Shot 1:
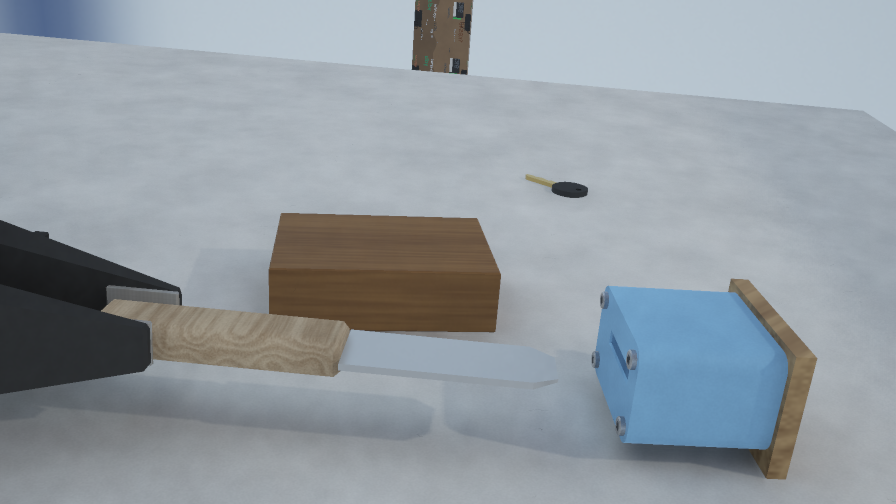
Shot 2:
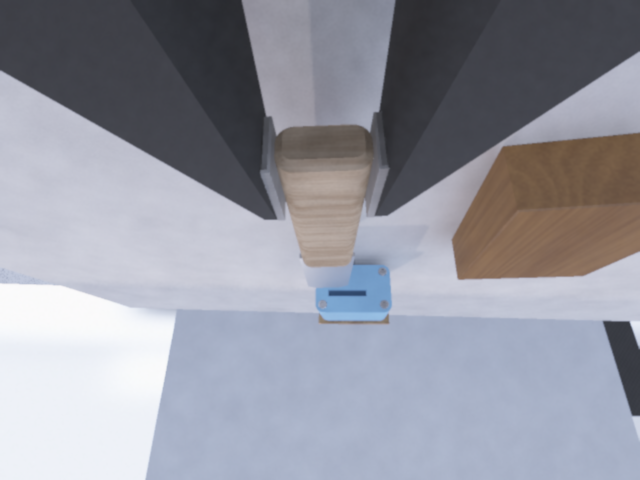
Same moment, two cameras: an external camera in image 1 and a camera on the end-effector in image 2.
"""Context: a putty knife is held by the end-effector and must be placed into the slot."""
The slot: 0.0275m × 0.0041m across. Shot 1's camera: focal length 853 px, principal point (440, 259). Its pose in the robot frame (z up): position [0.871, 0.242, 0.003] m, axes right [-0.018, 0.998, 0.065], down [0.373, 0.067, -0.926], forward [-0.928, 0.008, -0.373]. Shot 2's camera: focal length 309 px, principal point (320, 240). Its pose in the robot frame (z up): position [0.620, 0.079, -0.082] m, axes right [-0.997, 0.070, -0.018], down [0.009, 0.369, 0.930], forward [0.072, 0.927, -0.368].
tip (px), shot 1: (556, 369)
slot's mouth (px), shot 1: (618, 356)
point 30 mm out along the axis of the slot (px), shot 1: (529, 351)
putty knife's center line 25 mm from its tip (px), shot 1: (478, 362)
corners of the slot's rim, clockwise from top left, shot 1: (611, 332), (628, 371), (626, 382), (609, 342)
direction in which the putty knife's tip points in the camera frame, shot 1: [1.00, 0.09, -0.02]
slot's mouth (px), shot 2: (347, 293)
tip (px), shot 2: (328, 286)
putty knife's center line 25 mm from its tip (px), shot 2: (327, 277)
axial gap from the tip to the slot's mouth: 22.9 mm
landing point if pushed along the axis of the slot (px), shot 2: (330, 293)
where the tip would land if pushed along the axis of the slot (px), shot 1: (626, 373)

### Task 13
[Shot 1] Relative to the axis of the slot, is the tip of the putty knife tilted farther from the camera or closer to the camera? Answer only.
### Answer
closer

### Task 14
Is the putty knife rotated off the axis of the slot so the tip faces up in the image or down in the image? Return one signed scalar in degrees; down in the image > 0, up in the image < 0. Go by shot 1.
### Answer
+3

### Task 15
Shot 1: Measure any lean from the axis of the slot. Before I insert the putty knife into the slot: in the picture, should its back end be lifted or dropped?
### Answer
Dropped

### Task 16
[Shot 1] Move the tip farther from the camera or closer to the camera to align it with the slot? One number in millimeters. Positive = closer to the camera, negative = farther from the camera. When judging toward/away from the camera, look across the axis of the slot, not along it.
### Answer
-11.2

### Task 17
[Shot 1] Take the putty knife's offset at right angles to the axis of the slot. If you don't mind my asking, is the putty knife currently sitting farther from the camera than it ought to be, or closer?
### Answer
closer

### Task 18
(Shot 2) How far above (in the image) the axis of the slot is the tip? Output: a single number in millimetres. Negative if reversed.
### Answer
-0.3

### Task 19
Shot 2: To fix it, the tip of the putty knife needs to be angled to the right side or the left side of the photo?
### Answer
It needs to be angled to the right side.
